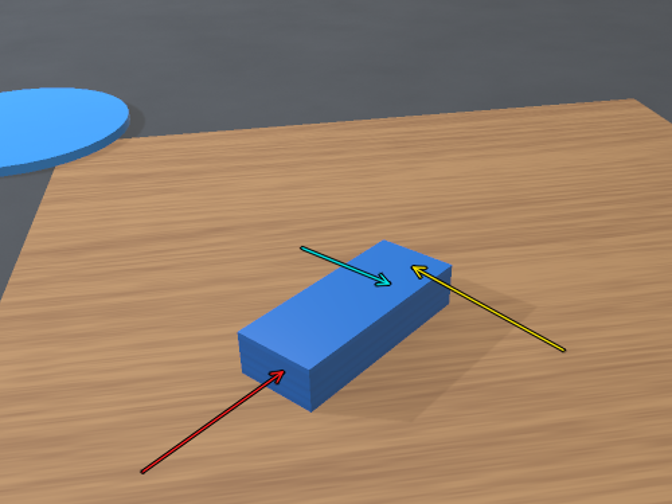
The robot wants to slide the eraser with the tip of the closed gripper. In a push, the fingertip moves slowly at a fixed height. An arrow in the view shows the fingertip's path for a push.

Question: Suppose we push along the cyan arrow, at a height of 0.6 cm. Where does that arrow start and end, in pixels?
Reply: From (301, 248) to (388, 283)

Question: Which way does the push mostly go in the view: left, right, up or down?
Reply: right

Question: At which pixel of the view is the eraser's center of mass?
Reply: (351, 316)

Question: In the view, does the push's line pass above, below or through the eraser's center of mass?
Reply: Above it

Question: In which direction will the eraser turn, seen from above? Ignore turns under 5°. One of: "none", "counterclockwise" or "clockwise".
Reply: clockwise
